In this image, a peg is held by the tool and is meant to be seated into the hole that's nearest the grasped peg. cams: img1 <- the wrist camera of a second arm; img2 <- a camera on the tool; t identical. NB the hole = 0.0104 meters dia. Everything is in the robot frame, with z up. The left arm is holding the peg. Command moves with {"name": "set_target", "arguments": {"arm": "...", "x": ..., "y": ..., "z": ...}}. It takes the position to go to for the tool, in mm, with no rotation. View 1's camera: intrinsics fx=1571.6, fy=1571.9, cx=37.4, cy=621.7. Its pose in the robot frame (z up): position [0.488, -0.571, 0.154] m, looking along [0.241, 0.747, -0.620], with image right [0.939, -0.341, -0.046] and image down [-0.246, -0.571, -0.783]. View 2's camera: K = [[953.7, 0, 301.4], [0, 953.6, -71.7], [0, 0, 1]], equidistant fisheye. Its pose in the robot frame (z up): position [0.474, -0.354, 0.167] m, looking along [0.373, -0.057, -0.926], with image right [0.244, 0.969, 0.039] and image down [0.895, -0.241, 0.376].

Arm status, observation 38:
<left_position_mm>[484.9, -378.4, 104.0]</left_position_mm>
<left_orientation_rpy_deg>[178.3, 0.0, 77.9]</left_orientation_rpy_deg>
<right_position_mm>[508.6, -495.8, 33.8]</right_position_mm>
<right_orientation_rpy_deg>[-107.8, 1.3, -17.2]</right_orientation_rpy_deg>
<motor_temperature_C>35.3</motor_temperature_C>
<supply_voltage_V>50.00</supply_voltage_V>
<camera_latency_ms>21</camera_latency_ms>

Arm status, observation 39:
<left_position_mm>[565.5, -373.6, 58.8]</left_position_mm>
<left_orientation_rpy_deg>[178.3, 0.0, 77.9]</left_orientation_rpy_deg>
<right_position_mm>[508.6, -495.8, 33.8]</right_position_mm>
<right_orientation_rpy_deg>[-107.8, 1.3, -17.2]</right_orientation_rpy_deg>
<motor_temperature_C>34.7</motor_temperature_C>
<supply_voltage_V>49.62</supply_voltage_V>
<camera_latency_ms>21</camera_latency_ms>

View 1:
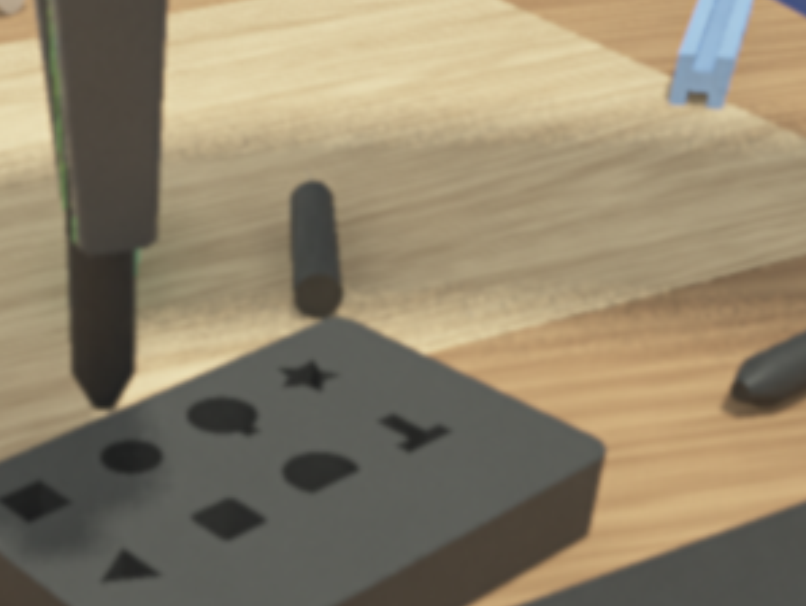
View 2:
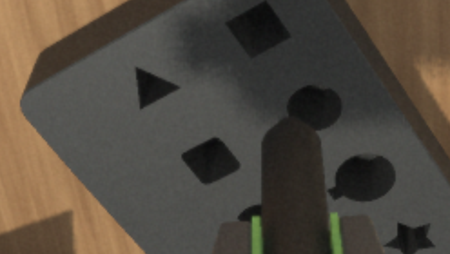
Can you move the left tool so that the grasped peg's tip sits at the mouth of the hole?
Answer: {"name": "set_target", "arguments": {"arm": "left", "x": 571.4, "y": -370.0, "z": 45.7}}
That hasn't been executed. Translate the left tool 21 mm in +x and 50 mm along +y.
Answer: {"name": "set_target", "arguments": {"arm": "left", "x": 586.5, "y": -323.6, "z": 58.8}}
